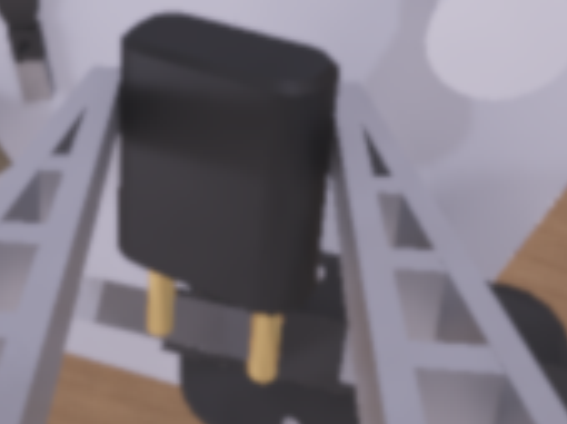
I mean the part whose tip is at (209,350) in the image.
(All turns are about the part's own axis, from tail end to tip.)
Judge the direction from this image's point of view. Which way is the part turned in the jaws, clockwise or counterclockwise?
clockwise
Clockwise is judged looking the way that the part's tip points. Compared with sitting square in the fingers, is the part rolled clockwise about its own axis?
yes
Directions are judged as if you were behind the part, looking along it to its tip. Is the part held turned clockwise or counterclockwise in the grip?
clockwise
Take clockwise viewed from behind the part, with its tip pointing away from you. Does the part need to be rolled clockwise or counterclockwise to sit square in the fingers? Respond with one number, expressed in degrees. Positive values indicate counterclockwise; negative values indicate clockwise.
27
